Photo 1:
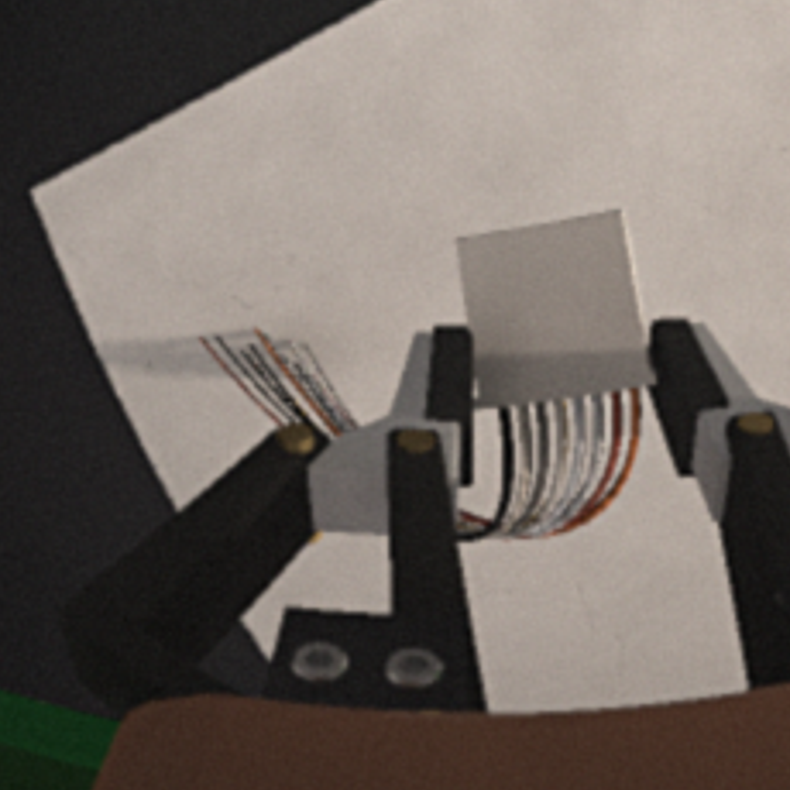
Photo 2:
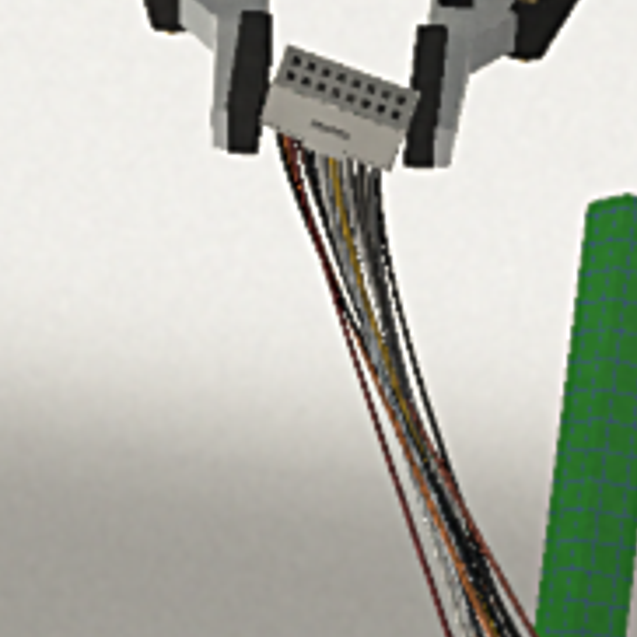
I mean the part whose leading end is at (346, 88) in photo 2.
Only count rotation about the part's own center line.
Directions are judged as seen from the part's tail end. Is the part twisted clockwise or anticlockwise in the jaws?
Anticlockwise
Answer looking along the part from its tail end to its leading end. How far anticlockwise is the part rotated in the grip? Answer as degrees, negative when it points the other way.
14
